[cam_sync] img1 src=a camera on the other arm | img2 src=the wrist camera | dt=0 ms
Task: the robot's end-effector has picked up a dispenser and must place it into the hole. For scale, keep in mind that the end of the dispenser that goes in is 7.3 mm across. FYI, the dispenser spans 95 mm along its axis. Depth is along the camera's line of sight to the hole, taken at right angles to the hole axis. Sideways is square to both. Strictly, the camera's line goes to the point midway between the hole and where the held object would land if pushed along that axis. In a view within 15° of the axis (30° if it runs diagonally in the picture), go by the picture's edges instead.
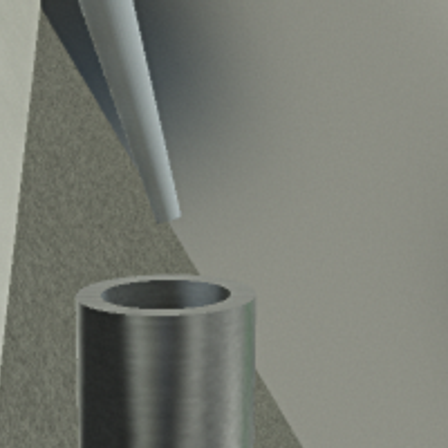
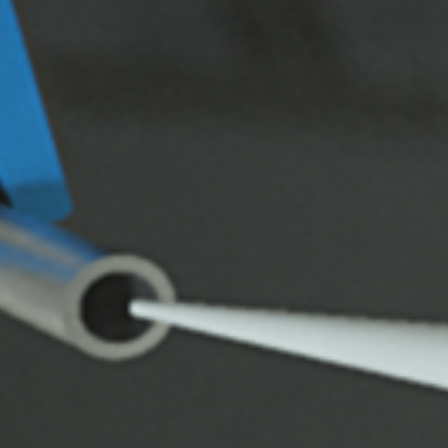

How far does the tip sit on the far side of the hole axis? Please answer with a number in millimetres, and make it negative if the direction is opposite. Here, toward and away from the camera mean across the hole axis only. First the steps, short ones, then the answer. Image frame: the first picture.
The first picture: tip at (168, 219), hole at (165, 294)
The second picture: tip at (137, 307), hole at (120, 307)
Let g be the gap along the axis, d the offset away from the first picture's camera, and s the offset to the right in the first picture
s ≈ 0.2 mm
In the first picture it looks 4.2 mm out along the axis: 0.97 g + 0.22 d = 4.2
In the second picture it looks -0.7 mm across the axis (down is positive): 0.63 d + 0.78 s = -0.7
Solving: g = 4.6 mm, d = -1.4 mm
Answer: -1.4
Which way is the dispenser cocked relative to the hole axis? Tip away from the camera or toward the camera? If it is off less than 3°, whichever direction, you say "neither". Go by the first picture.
neither
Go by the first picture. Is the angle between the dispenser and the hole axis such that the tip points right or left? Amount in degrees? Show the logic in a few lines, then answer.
Tip at (168, 219)
10 mm back along its center line: (118, 44)
If it were straight, that would be at (168, 36)
The difference has a component of 50.0 px left
At about 18.07 px/mm, that's 50.0 / 18.07 = 2.8 mm
Its back end leans asin(2.8 / 10) = 16° that way, so its tip points right
Answer: 16° right
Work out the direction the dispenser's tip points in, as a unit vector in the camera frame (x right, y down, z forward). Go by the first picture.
[0.30, 0.89, 0.35]
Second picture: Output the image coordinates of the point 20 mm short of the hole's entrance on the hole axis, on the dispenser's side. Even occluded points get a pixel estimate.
(231, 357)
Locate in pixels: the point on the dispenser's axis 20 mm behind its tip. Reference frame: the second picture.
(304, 333)
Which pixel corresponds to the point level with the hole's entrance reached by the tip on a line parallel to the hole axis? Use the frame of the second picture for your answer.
(113, 296)
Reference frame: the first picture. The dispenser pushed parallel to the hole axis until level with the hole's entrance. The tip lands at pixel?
(168, 299)
